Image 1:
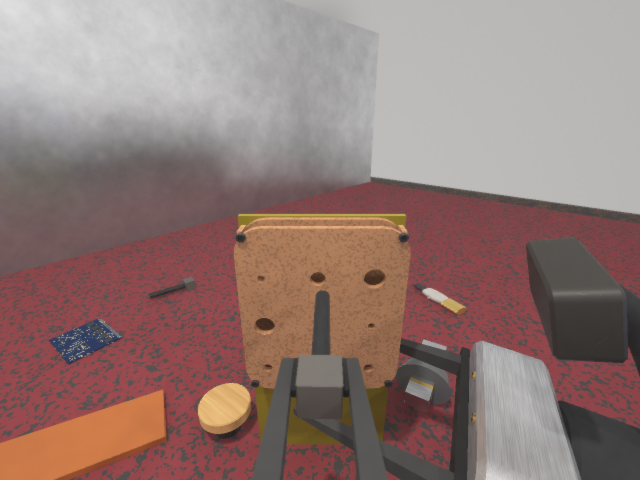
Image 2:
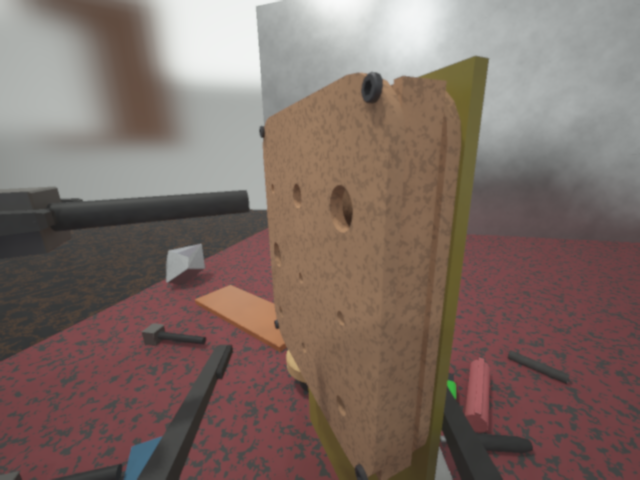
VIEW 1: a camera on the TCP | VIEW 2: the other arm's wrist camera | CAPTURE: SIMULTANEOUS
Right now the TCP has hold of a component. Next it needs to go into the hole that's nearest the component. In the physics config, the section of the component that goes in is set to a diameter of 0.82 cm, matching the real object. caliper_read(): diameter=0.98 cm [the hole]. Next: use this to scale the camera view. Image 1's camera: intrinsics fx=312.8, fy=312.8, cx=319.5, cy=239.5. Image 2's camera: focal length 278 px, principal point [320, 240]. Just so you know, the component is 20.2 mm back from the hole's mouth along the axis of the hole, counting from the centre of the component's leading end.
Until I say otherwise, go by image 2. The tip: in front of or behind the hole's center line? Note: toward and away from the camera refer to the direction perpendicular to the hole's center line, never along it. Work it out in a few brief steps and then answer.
Image 2: tip at [247, 201], hole at [297, 195]
Image 1: tip at [322, 296], hole at [317, 279]
Let g be the gap along the axis, d the offset away from image 2's camera, and s the offset downward in image 2
s ≈ 0.5 mm
In image 2 it looks 18.1 mm out along the axis: 0.94 g + 0.34 d = 18.1
In image 1 it looks 2.8 mm across the axis (right is positive): -0.99 d + 0.15 s = 2.8
Solving: g = 20.3 mm, d = -2.8 mm
=> in front
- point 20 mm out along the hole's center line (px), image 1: [317, 296]
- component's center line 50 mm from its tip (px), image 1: [320, 361]
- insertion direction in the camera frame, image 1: [0.00, -0.37, 0.93]
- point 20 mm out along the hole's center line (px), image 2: [246, 199]
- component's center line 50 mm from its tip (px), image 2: [75, 215]
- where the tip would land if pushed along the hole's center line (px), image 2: [299, 196]
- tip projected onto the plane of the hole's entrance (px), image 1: [322, 279]
